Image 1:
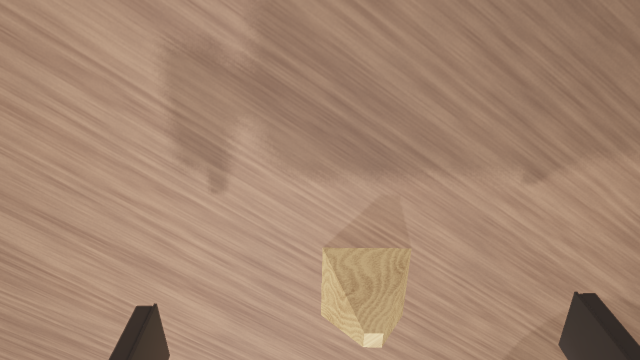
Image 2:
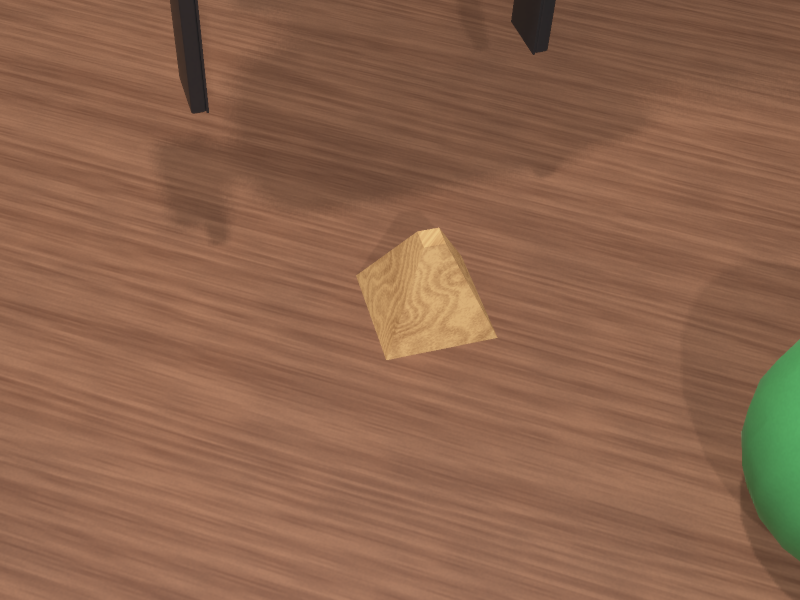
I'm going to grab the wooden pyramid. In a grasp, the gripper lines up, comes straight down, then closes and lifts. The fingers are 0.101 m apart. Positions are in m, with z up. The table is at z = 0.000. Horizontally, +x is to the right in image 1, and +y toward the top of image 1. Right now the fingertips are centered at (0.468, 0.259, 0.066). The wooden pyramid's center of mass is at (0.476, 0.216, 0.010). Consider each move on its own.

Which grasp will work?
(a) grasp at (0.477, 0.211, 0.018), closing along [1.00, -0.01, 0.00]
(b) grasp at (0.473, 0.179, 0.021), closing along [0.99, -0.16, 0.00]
(a)
